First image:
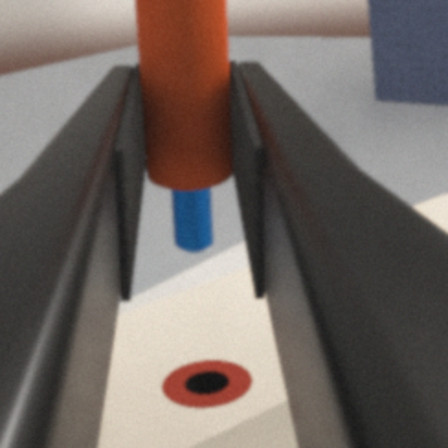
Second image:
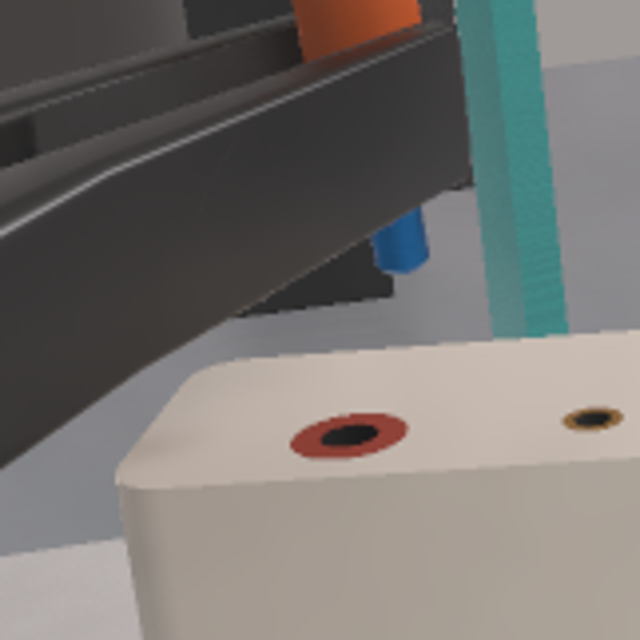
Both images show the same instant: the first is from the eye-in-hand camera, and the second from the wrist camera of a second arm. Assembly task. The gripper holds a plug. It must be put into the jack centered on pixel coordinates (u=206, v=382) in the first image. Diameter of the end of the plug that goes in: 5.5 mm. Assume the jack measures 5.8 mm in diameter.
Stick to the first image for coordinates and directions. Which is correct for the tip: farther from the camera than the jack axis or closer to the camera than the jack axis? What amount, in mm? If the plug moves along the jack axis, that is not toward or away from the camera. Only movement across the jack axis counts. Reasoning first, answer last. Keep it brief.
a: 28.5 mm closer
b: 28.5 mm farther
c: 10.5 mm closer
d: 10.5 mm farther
The first image: tip at [194, 246], jack at [206, 382]
The second image: tip at [404, 266], jack at [349, 436]
Let g be the gap along the axis, d the offset away from the first image's camera, and s the offset to the right in the first image
s ≈ 0.3 mm
In the first image it looks 17.5 mm out along the axis: 0.88 g + 0.48 d = 17.5
In the second image it looks 7.7 mm across the axis (right is positive): 0.71 d + 0.7 s = 7.7
Solving: g = 14.1 mm, d = 10.5 mm
So: d
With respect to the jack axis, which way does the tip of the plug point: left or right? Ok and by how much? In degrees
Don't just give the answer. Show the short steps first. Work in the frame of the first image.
Tip at [194, 246]
30 mm back along its center line: [182, 35]
If it were straight, that would be at [171, 31]
The difference has a component of 10.5 px right
At about 7.6 px/mm, that's 10.5 / 7.6 = 1.4 mm
Its top leans asin(1.4 / 30) = 3° that way, so its tip points left
So: 3° left
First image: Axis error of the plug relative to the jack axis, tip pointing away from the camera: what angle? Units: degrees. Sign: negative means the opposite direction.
8
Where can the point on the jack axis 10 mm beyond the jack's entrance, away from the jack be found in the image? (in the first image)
[198, 308]
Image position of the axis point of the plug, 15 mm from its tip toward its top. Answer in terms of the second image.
[378, 127]
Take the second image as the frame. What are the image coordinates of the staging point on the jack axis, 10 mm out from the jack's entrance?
[336, 338]
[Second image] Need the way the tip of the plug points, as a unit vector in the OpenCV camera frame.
[0.15, 0.93, 0.33]
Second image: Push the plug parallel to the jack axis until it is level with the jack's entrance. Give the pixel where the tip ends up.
[420, 399]
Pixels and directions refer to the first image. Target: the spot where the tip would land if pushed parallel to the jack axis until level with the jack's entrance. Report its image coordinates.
[204, 343]
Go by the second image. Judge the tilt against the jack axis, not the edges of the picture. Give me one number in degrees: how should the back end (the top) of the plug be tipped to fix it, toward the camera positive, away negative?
-7°
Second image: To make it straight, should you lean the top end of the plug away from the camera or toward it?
away
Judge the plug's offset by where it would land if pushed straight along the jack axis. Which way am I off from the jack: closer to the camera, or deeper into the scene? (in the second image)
Deeper into the scene.
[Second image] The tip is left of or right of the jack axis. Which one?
Right
